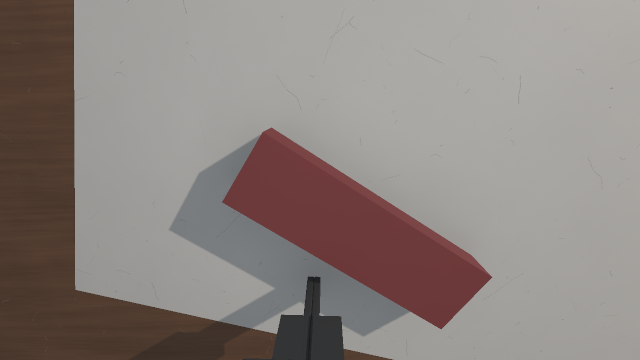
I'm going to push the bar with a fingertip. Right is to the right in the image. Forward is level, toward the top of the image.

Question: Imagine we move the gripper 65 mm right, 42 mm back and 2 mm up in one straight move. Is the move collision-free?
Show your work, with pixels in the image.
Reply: Path of the gripper's tip: (314, 286) to (413, 344)
Height above the table: 6 mm to 8 mm
Nothing is in the way.
Answer: Yes
